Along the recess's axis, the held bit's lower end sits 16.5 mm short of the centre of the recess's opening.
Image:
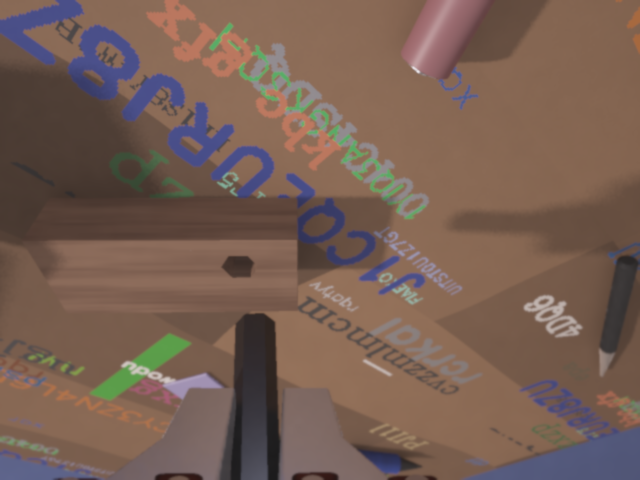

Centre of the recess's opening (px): (239, 267)
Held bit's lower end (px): (255, 320)
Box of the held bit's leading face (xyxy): [239, 312, 271, 328]
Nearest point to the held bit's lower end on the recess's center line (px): (232, 322)

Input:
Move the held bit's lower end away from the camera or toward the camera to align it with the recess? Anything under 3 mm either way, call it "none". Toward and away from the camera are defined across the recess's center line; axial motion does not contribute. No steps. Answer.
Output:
none

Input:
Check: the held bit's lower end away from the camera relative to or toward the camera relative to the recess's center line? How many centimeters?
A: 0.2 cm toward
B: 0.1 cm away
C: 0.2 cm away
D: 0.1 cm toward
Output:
A

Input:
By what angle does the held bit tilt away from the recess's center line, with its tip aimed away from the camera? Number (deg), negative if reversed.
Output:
-5

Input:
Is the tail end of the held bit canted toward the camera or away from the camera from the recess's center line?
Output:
Away

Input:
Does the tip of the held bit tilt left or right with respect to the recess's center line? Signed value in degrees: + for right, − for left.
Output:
-5

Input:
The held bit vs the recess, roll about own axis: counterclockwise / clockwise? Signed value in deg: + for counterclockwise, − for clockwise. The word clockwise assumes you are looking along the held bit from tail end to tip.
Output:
-1
